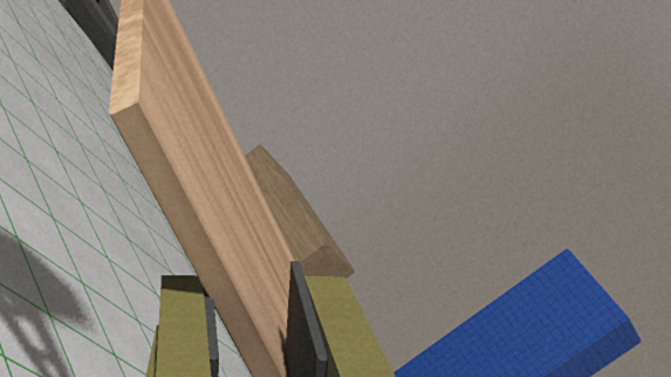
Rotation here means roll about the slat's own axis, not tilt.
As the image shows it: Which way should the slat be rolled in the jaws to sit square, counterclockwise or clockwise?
Clockwise

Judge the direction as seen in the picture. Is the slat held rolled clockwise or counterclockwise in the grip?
Counterclockwise

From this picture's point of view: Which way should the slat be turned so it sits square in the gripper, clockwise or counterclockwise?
Clockwise

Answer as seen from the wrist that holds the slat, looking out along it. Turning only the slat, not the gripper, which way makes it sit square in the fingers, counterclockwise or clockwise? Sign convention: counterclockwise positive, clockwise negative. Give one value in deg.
-26
